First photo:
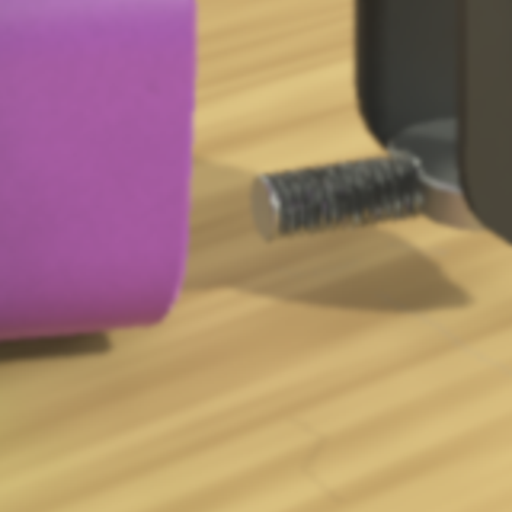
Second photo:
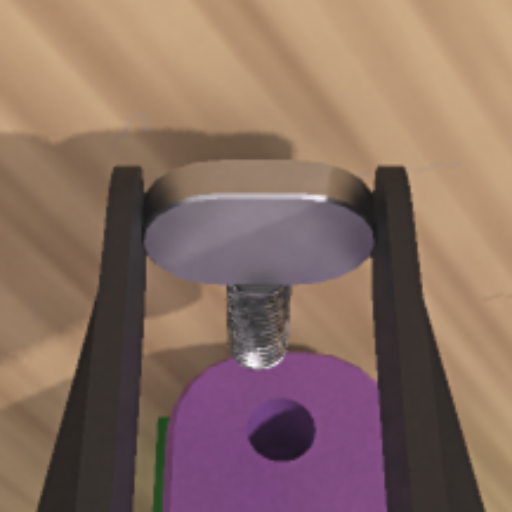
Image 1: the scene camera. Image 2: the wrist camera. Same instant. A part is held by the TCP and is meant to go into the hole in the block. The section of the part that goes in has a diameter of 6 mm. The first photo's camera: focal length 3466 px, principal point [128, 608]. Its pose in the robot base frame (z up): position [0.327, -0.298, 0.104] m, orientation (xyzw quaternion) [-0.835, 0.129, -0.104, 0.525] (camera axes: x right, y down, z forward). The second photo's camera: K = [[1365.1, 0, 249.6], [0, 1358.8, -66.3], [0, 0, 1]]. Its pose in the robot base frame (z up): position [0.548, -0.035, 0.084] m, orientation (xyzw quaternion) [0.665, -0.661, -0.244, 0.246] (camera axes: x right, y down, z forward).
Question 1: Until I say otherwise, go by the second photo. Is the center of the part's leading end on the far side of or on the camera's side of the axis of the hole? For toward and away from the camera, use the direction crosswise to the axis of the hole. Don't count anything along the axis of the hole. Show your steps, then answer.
The second photo: tip at [257, 343], hole at [281, 429]
The first photo: tip at [261, 208], hole at [141, 201]
Let g be the gap along the axis, d the offset away from the second photo's camera, and s the offset to the right in the second photo
s ≈ -2.5 mm
In the second photo it looks 7.7 mm out along the axis: 0.49 g + 0.87 d + 0.02 s = 7.7
In the first photo it looks 10.2 mm out along the axis: 0.95 g - 0.1 d + 0.31 s = 10.2
Solving: g = 11.8 mm, d = 2.3 mm
=> Far side
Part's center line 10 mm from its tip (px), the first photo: [370, 191]
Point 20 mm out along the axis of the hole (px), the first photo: [363, 184]
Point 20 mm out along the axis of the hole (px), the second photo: [285, 315]
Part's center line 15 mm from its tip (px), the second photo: [258, 260]
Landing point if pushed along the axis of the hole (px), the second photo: [256, 408]
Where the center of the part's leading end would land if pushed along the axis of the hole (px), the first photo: [130, 218]
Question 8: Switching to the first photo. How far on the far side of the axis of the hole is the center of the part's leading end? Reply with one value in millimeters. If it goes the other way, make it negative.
3.1
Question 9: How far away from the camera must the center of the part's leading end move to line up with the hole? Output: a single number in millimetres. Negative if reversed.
-3.1
